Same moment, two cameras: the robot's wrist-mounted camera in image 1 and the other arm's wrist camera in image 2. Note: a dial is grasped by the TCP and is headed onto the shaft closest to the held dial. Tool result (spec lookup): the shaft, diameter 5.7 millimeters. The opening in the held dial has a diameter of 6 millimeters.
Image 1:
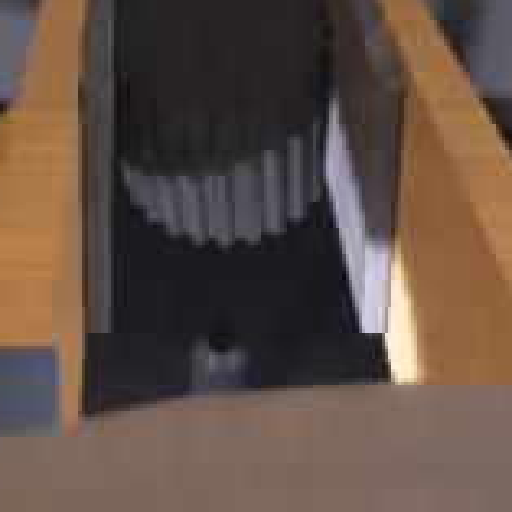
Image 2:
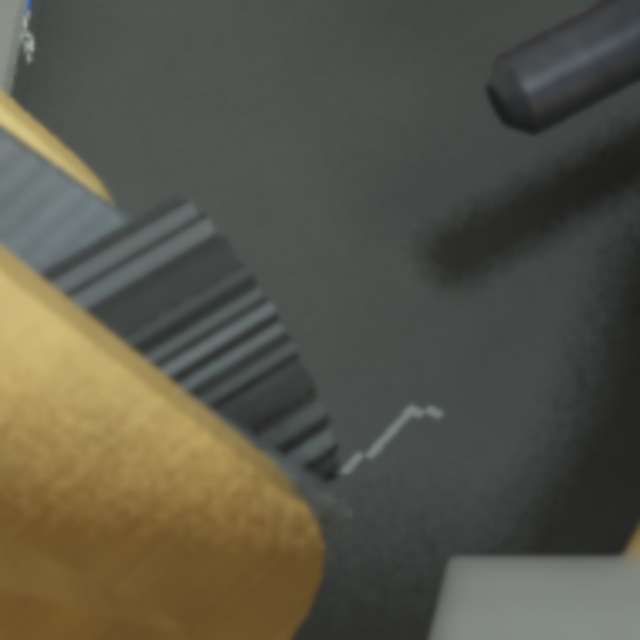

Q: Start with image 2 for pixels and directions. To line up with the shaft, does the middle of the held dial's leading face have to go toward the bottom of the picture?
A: No
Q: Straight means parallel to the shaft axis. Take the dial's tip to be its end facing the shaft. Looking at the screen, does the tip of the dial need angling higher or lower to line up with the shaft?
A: Lower
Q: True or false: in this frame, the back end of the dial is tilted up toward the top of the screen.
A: False
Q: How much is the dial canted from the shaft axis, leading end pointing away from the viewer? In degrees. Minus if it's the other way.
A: 3
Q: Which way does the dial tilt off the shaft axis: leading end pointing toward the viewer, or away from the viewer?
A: Away
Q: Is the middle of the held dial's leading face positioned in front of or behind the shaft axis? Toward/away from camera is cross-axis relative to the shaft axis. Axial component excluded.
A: Behind
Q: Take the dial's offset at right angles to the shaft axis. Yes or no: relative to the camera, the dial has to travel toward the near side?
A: Yes
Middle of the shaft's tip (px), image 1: (220, 340)
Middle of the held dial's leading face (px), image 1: (225, 157)
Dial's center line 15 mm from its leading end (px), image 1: (219, 60)
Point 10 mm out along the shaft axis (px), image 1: (224, 288)
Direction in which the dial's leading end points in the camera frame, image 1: [0.08, 0.72, 0.69]
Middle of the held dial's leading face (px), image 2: (252, 337)
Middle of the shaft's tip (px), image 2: (497, 105)
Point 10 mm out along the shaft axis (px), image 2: (359, 177)
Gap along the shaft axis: 19 mm
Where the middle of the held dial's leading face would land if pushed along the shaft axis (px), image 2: (513, 197)
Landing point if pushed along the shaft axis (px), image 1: (218, 263)
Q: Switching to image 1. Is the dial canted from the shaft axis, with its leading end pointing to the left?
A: No
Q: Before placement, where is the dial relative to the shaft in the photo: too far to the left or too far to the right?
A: It's too far to the left.
